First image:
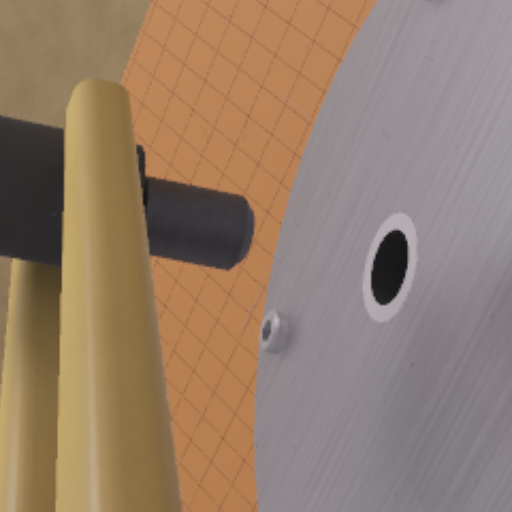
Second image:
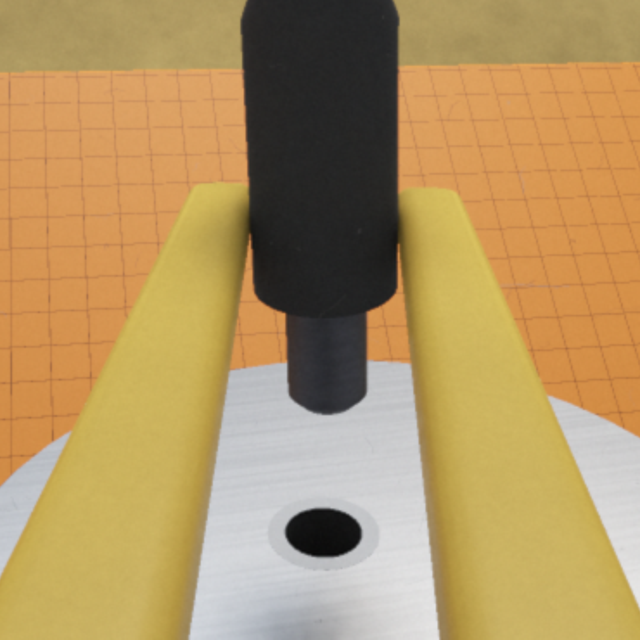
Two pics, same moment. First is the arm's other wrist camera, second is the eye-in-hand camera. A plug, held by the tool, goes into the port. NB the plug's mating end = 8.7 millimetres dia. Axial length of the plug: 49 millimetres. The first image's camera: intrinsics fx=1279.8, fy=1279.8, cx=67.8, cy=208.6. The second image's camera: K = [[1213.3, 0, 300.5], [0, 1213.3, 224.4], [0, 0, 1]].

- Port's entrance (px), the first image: (389, 267)
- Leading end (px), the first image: (245, 235)
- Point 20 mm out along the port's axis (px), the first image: (228, 232)
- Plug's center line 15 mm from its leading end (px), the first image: (117, 209)
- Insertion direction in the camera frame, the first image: [0.96, 0.21, 0.20]
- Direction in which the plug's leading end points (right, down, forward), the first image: [0.97, 0.19, 0.15]
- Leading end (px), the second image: (328, 399)
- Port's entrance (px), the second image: (323, 532)
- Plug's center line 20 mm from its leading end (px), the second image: (324, 232)
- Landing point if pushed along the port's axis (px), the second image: (324, 532)
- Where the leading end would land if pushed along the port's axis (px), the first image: (389, 266)
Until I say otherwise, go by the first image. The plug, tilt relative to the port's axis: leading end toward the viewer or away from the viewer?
Toward
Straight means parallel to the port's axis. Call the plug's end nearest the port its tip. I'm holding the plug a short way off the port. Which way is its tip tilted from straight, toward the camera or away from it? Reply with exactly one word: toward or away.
toward
